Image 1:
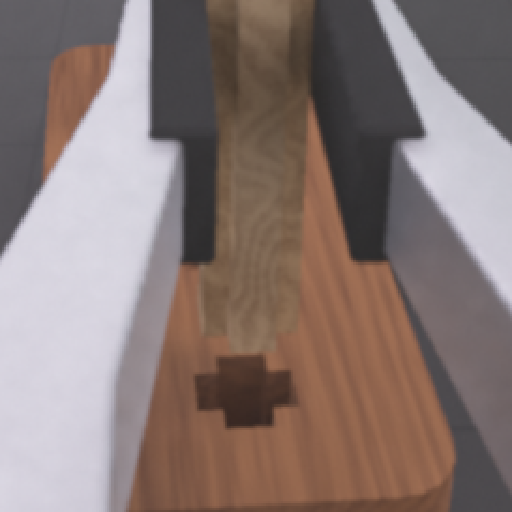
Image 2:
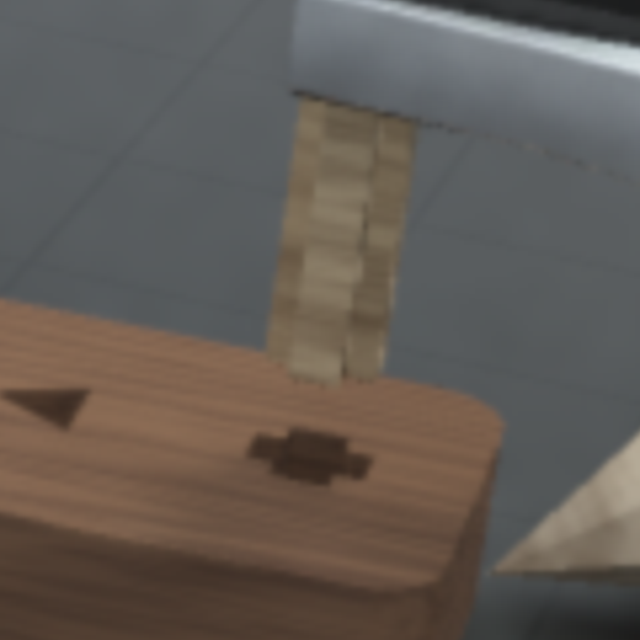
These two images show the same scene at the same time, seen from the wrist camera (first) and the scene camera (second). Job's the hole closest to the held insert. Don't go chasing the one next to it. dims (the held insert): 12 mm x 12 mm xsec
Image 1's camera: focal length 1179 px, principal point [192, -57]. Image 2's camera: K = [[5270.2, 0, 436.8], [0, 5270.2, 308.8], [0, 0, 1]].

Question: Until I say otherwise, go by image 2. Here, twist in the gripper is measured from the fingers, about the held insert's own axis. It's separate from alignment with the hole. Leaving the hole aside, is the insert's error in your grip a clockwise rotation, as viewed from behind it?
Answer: No
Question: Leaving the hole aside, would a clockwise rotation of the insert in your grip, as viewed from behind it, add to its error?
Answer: No
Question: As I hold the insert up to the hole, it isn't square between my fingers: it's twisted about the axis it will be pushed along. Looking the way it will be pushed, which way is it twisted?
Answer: Counterclockwise
